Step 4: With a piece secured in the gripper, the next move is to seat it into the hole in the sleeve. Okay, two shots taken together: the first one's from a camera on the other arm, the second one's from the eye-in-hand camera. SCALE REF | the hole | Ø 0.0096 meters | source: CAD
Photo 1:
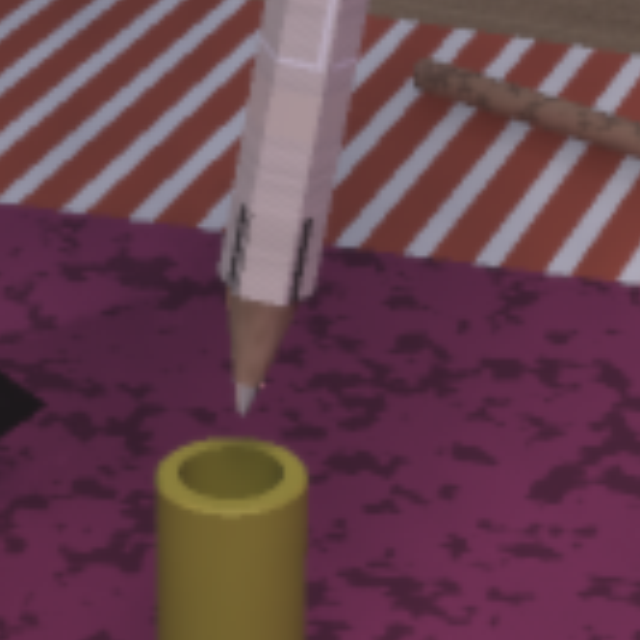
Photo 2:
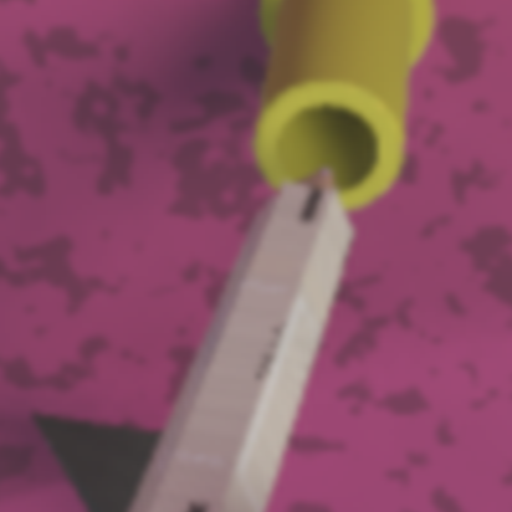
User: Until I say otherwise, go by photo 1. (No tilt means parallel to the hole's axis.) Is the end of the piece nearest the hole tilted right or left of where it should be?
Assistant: left
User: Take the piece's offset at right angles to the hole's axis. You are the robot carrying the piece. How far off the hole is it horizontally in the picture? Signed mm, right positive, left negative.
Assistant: +1.0 mm
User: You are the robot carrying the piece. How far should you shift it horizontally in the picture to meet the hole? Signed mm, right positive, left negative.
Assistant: -1.0 mm
